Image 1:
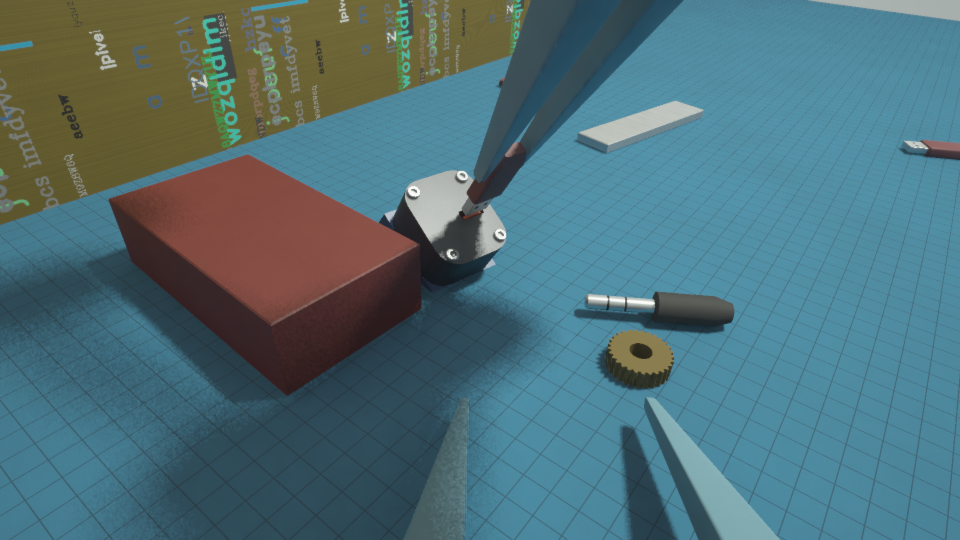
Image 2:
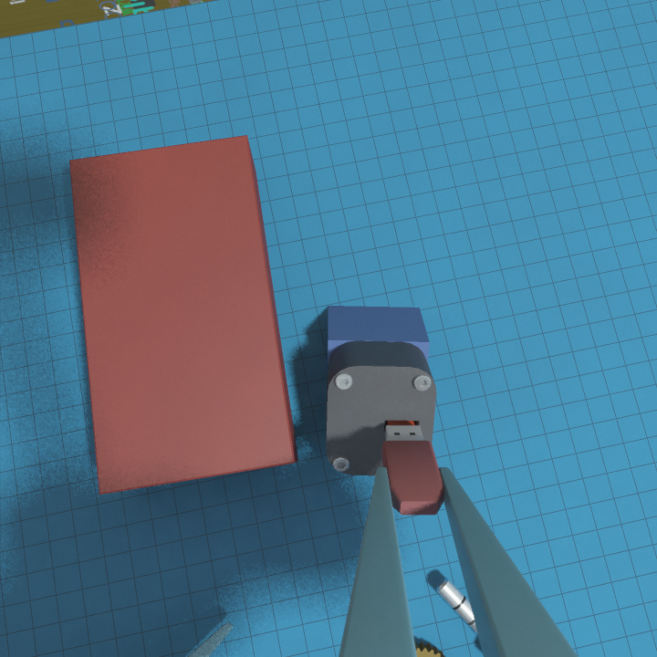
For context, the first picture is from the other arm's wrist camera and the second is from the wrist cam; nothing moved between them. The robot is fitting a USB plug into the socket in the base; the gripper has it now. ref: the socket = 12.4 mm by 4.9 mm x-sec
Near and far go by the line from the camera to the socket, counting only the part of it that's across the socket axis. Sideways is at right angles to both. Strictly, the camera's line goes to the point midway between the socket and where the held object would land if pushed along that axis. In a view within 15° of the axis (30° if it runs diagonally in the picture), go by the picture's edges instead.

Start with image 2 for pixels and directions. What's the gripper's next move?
It's lined up and straight, so slide it straight in.
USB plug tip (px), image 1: (473, 208)
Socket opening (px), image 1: (471, 212)
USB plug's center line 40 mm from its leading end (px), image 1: (510, 154)
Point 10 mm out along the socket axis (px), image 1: (479, 200)
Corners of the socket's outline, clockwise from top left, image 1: (457, 211), (479, 204), (484, 212), (463, 220)
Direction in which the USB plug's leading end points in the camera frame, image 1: [-0.37, 0.45, 0.81]
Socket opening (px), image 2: (401, 426)
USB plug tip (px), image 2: (402, 430)
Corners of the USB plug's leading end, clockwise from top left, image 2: (385, 425), (419, 425), (419, 436), (385, 436)
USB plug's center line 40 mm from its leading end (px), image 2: (417, 502)
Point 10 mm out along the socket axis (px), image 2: (404, 441)
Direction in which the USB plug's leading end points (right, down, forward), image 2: [0.00, -0.37, 0.93]
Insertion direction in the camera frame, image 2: [0.00, -0.37, 0.93]
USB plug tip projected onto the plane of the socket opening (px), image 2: (401, 426)
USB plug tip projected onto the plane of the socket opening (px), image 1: (471, 212)
